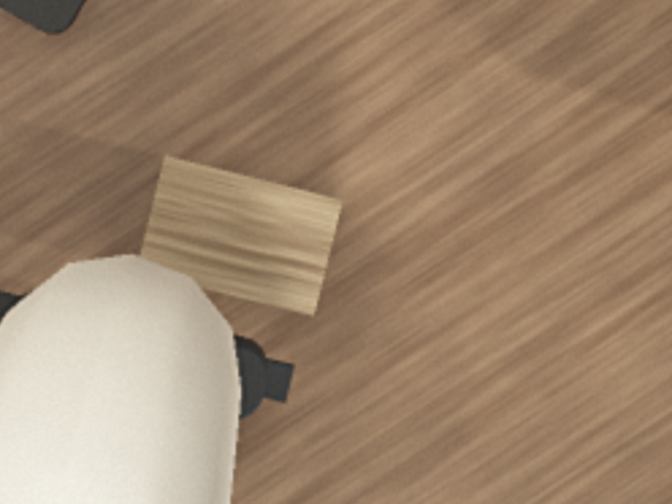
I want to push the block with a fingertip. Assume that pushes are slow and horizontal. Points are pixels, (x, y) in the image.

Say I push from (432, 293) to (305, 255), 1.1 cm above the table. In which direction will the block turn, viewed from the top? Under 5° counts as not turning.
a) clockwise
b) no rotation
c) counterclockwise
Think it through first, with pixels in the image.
In the image, it goes mostly left.
The center of mass is at (239, 234).
The push's line passes through the center of mass.
Pushing left, through the center of mass, slides it with almost no turn.
Answer: b
